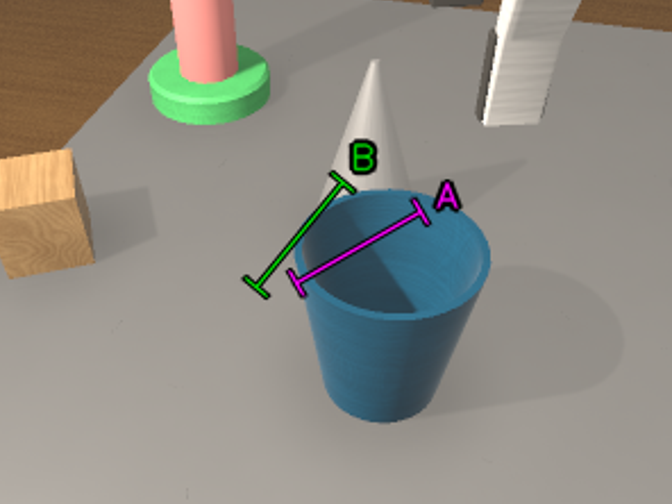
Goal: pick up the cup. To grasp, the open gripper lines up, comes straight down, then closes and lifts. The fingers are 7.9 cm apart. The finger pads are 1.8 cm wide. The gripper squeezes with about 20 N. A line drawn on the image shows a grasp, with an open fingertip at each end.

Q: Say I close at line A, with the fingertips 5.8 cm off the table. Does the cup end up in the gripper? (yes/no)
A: no
